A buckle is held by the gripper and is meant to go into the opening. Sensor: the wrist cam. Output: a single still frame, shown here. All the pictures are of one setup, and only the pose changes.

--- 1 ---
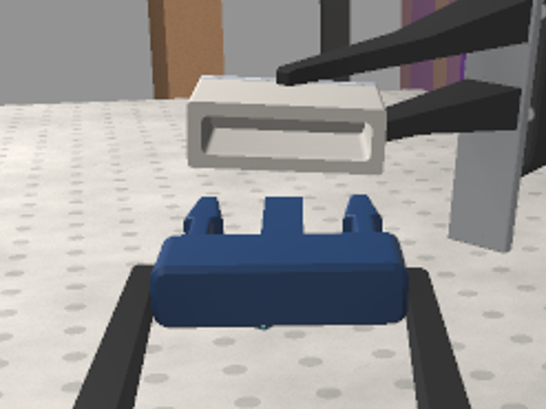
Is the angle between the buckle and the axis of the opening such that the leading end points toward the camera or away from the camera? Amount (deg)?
0 degrees
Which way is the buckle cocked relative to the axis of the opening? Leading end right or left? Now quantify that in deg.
0 degrees
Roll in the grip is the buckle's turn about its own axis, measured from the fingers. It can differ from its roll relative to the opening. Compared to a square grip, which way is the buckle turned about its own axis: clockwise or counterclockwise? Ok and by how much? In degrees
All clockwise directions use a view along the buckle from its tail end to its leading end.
counterclockwise, 2 degrees

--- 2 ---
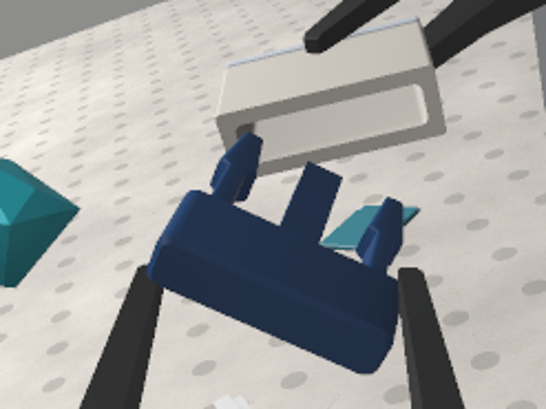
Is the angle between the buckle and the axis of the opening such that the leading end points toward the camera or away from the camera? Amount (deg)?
toward, 3 degrees
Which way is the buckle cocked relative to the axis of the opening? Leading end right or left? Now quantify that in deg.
right, 12 degrees
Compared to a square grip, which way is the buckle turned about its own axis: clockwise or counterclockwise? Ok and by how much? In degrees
clockwise, 21 degrees
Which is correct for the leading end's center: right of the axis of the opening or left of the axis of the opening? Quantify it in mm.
left, 2.9 mm

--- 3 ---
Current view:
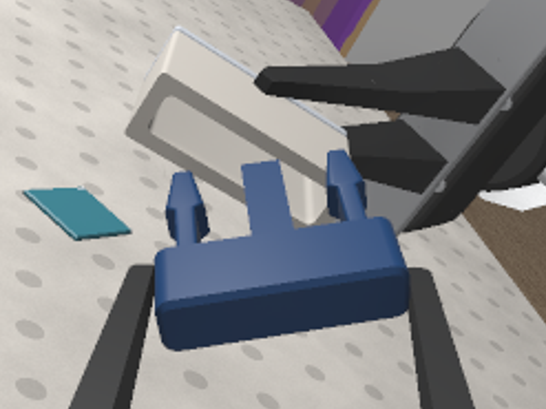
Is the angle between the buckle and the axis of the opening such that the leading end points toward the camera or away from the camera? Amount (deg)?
toward, 6 degrees
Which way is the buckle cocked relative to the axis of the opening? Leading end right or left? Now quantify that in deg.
left, 7 degrees
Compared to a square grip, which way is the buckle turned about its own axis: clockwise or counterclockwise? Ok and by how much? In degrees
counterclockwise, 6 degrees
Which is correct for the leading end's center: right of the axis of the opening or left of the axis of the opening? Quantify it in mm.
right, 3.9 mm

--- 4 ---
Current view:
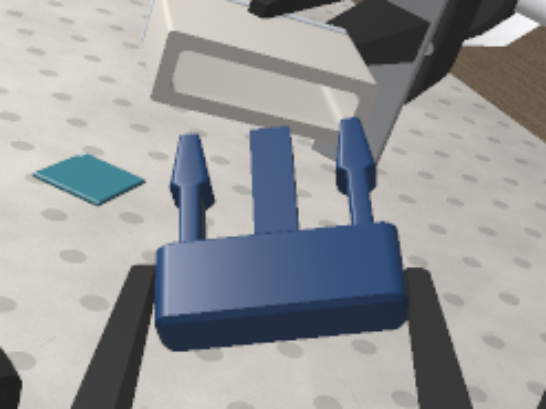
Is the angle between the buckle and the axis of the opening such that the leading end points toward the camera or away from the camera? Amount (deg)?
toward, 17 degrees
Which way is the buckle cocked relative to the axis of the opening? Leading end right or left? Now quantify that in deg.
right, 12 degrees
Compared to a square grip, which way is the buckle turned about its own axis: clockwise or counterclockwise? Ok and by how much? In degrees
counterclockwise, 5 degrees
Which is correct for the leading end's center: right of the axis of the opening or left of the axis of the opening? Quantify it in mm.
left, 2.4 mm

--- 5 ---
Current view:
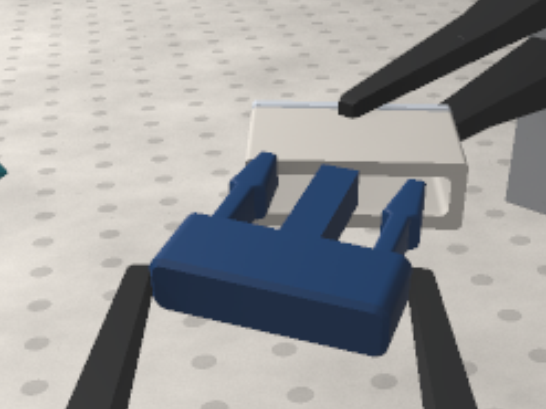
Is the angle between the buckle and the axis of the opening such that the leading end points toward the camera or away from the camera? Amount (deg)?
toward, 3 degrees
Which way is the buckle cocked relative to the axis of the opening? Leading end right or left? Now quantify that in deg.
right, 19 degrees
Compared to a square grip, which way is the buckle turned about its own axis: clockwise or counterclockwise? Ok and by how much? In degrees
counterclockwise, 1 degree
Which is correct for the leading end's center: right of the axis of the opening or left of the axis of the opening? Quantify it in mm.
left, 2.8 mm

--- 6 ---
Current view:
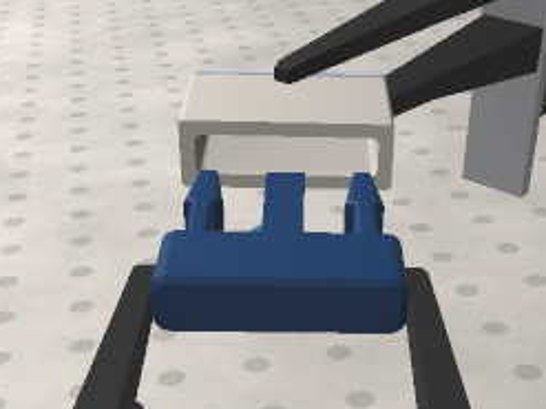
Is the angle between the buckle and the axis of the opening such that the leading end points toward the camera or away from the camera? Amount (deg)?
0 degrees
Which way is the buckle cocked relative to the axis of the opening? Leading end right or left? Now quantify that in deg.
0 degrees
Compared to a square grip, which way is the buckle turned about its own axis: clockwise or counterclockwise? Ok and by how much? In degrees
0 degrees
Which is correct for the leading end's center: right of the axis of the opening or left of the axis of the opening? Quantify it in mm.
0.0 mm

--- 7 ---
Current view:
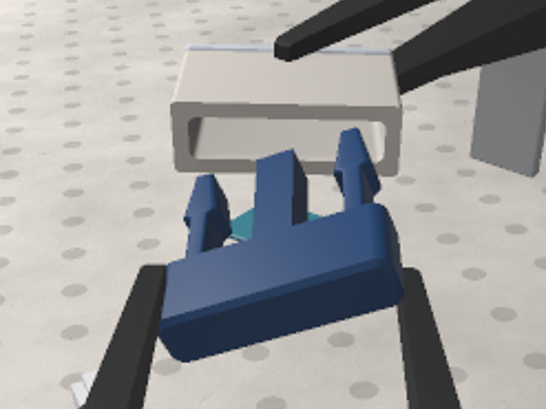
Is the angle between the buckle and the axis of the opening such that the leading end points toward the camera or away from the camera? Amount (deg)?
toward, 7 degrees
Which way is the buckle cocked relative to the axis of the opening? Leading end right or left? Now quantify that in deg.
left, 1 degree
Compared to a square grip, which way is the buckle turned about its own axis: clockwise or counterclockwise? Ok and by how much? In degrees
counterclockwise, 22 degrees
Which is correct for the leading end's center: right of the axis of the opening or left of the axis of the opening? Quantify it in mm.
left, 0.6 mm

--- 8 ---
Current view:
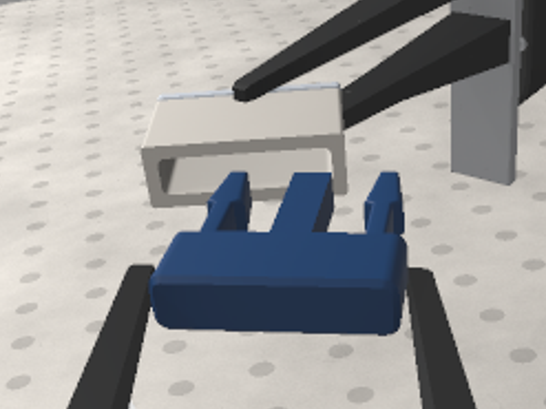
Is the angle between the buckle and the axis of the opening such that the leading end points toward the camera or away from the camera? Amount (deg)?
toward, 1 degree
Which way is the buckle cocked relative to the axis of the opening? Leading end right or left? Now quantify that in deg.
right, 10 degrees
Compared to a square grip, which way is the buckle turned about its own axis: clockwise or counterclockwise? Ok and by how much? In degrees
counterclockwise, 6 degrees
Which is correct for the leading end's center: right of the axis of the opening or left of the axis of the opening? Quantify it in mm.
right, 14.2 mm
